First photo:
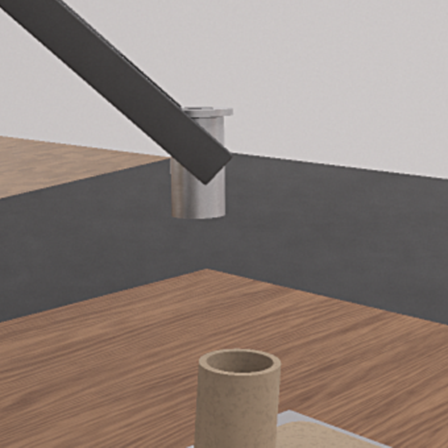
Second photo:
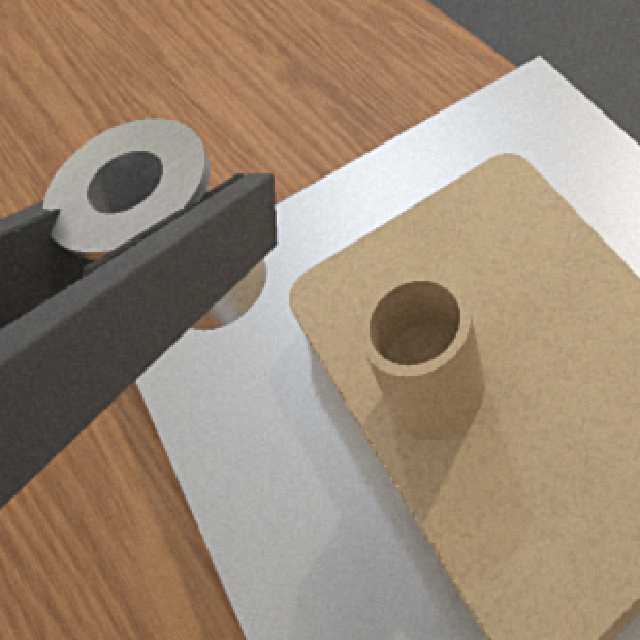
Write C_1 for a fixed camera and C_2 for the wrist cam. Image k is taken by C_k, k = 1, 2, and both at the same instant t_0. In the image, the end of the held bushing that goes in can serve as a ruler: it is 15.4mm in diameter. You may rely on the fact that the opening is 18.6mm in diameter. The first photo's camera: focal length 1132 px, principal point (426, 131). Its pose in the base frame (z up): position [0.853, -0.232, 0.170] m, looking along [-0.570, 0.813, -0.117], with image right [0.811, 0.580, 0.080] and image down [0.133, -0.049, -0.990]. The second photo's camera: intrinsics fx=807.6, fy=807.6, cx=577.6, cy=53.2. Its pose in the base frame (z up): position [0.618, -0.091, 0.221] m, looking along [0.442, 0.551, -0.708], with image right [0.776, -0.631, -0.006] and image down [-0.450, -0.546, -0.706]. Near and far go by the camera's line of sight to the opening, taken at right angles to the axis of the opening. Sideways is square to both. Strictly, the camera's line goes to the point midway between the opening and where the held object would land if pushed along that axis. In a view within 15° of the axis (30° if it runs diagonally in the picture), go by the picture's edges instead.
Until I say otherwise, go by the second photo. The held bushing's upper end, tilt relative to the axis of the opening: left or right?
Left
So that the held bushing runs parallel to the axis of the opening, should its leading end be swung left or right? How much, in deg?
5° left
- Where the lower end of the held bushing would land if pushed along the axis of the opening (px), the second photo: (278, 378)
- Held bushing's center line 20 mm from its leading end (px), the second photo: (163, 223)
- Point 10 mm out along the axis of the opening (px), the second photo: (407, 297)
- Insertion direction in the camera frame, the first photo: [-0.08, 0.99, 0.12]
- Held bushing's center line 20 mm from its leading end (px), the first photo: (197, 146)
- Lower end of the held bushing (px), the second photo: (219, 284)
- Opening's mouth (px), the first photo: (240, 361)
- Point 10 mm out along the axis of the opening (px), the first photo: (242, 326)
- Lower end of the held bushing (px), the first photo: (198, 214)
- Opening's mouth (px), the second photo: (415, 321)
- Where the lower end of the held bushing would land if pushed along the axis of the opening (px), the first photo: (191, 334)
